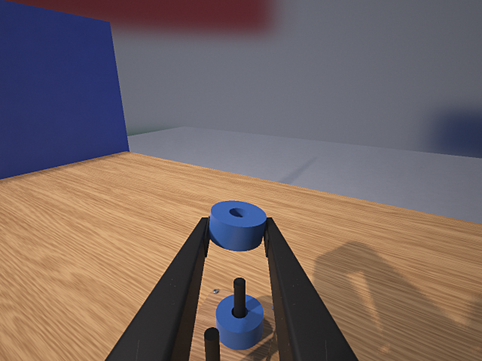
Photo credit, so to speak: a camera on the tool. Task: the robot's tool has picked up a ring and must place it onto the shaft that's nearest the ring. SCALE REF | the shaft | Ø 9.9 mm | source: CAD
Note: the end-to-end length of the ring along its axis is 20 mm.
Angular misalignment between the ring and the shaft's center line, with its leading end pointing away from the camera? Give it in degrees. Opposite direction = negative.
0
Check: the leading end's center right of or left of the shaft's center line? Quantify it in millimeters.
left, 3 mm
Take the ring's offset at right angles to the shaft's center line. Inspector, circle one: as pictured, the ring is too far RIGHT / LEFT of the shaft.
Left
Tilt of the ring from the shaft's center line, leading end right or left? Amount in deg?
left, 8 degrees
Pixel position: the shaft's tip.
[239, 281]
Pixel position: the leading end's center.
[235, 235]
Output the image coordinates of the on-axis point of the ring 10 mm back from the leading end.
[237, 223]
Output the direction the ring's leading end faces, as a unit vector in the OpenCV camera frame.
[-0.13, 0.93, 0.34]
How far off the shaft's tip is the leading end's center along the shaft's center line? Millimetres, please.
44 mm
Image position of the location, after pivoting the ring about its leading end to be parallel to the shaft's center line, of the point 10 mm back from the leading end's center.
[235, 223]
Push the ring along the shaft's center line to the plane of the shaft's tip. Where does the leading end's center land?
[235, 282]
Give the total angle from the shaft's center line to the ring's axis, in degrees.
8 degrees
